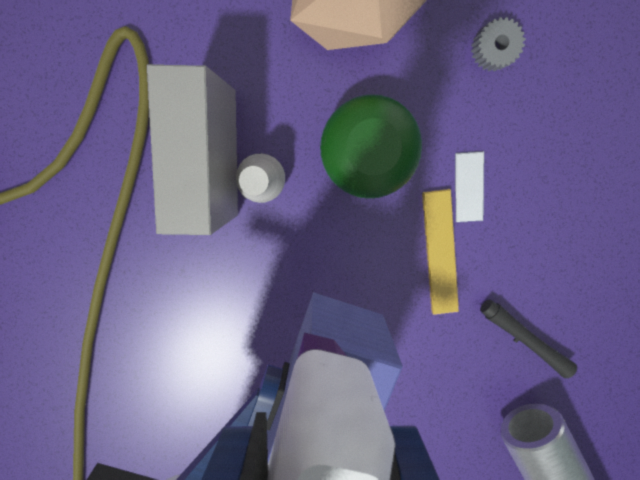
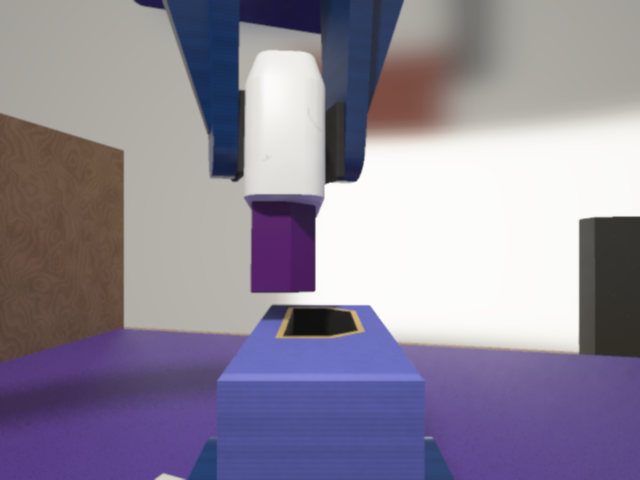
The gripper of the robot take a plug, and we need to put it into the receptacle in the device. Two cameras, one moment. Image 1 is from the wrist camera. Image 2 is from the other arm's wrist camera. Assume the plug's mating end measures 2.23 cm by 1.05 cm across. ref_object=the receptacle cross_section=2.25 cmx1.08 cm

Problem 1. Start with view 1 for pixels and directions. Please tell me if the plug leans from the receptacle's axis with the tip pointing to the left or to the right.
Left
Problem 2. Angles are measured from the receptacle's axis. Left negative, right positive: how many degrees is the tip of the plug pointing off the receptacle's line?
-2°
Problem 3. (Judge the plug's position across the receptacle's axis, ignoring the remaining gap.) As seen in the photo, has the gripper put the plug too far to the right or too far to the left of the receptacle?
It has put it too far to the left.
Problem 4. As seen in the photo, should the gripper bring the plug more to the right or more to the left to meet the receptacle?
It should bring it more to the right.
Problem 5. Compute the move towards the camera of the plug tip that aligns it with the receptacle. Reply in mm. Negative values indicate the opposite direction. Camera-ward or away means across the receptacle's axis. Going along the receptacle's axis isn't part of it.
-10
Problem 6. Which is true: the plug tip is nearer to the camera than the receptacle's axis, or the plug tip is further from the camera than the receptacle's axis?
Nearer
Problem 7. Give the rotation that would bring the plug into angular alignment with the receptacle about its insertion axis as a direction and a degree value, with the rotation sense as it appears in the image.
clockwise 4 deg
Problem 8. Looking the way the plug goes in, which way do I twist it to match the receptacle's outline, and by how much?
Clockwise, 4°
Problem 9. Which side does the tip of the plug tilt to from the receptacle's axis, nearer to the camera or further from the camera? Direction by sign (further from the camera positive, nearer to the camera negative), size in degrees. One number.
5
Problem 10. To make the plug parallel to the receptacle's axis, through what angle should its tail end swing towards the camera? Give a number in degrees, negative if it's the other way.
-5
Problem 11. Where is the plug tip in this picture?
(315, 388)
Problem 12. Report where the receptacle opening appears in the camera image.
(332, 419)
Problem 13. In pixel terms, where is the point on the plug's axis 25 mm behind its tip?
(318, 467)
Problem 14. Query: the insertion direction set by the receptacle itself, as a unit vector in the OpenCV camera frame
[0.00, -0.20, 0.98]
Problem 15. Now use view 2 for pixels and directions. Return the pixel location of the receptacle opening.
(321, 320)
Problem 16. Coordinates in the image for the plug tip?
(285, 290)
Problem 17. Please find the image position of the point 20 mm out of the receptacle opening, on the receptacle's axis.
(321, 198)
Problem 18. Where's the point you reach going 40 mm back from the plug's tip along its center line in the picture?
(286, 81)
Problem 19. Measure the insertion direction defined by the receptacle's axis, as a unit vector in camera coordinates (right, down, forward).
[0.00, 1.00, 0.01]
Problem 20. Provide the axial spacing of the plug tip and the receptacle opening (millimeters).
4 mm
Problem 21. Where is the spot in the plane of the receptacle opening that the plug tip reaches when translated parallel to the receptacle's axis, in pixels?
(285, 311)
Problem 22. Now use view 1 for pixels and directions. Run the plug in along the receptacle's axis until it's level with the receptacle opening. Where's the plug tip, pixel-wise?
(315, 378)
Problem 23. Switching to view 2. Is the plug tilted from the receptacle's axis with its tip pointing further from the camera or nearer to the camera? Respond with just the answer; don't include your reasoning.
Nearer
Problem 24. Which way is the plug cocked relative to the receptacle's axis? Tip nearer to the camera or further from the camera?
Nearer
